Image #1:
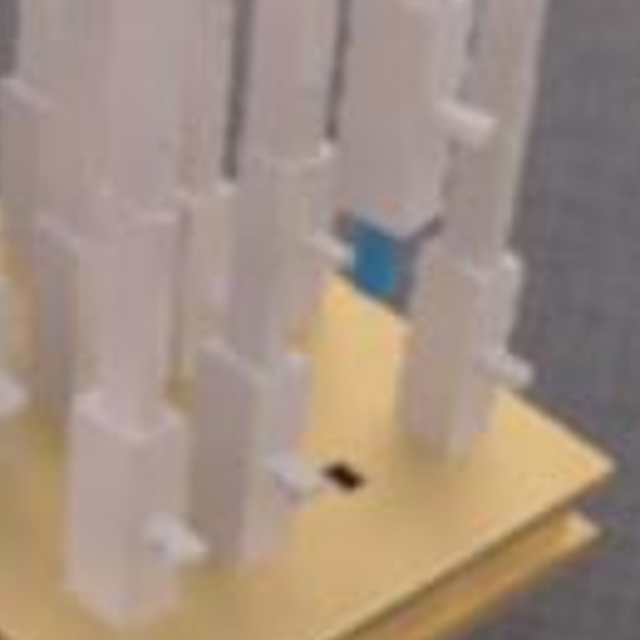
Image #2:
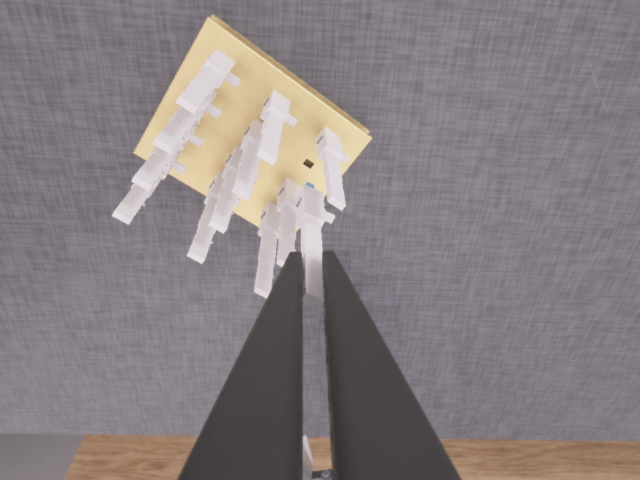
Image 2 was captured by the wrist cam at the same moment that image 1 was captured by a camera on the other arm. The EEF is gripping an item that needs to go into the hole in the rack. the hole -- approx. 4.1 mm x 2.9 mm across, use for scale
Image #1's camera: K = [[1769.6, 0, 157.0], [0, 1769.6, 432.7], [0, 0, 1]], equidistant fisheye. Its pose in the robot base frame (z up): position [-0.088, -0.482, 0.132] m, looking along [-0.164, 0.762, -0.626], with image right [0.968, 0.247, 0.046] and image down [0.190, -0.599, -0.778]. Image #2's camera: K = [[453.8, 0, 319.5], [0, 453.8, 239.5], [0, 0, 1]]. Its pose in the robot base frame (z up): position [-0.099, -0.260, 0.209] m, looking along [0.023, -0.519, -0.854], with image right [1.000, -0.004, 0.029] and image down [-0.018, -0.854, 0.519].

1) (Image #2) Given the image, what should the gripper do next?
Twist the item 10.4° clockwise, as seen from its rear end. Then slide it straight in.
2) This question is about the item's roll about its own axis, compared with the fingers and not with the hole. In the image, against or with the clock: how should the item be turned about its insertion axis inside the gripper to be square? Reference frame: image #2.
against the clock
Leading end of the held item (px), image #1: (372, 293)
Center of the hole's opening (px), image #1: (343, 476)
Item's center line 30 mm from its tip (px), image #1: (412, 14)
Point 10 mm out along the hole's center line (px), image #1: (354, 401)
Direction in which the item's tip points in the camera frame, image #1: [-0.05, 0.77, 0.63]
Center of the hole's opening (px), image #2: (308, 163)
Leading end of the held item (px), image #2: (309, 185)
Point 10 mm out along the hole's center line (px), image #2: (308, 172)
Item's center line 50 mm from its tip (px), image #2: (311, 250)
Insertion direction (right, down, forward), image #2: [-0.03, -0.52, 0.85]
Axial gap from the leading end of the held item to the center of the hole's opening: 2.35 cm
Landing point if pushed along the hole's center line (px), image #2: (309, 164)
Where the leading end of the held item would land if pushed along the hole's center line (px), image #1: (345, 477)
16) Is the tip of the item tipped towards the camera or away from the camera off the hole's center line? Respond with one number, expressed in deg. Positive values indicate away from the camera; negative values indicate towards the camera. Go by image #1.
0.3
